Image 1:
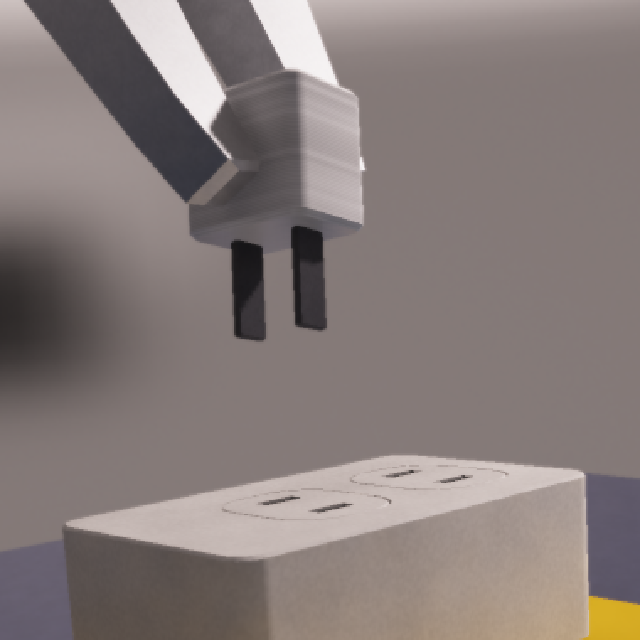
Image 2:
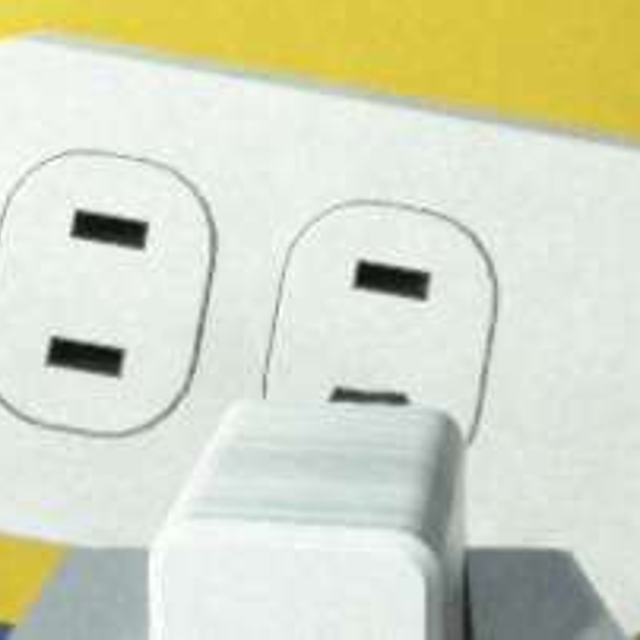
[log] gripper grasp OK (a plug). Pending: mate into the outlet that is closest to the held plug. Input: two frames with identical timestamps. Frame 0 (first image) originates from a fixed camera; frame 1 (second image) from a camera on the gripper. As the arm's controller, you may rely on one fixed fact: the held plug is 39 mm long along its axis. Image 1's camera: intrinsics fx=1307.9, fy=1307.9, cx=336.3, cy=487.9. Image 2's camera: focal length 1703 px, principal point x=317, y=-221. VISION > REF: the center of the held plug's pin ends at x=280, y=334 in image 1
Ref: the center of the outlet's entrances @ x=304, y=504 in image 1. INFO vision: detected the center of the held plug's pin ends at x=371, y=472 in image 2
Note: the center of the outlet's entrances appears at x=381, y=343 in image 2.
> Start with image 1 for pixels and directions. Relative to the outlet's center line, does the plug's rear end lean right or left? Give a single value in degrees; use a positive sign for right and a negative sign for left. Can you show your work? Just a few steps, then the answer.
Tip at x=280, y=334
30 mm back along its center line: x=273, y=151
If it were straight, that would be at x=267, y=143
The difference has a component of 5.2 px right
At about 6.22 px/mm, that's 5.2 / 6.22 = 0.8 mm
Its rear end leans asin(0.8 / 30) = 2° that way, so its tip points left
Final answer: 2

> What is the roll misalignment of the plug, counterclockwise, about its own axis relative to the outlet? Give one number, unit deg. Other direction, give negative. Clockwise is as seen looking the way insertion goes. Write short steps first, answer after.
Across its tip, its midline runs from x=247, y=339 to x=314, y=328
Matched to the outlet, that would run from x=252, y=340 to x=309, y=327
So it's rolled about 10° counterclockwise
Final answer: 10

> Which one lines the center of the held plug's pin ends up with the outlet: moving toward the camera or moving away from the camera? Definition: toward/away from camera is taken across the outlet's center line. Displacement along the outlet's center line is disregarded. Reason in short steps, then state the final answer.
Image 1: tip at x=280, y=334, outlet at x=304, y=504
Image 2: tip at x=371, y=472, outlet at x=381, y=343
Let g be the gap along the axis, d the offset away from image 1's camera, and s the offset to the right in image 1
s ≈ -2.1 mm
In image 1 it looks 27.8 mm out along the axis: 0.98 g + 0.18 d = 27.8
In image 2 it looks -4.0 mm across the axis (right is positive): -0.93 d - 0.37 s = -4.0
Solving: g = 27.4 mm, d = 5.1 mm
Final answer: toward

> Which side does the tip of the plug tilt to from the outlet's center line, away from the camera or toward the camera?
toward
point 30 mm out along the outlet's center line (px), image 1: x=292, y=317
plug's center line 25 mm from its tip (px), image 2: x=326, y=617
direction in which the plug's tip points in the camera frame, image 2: [0.16, 0.00, 0.99]
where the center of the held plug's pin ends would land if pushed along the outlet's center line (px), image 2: x=354, y=393
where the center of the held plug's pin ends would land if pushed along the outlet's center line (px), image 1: x=291, y=499

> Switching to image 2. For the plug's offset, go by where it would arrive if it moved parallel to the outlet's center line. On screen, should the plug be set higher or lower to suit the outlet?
higher

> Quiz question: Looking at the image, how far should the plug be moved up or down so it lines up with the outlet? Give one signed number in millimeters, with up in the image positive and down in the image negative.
+4.9 mm
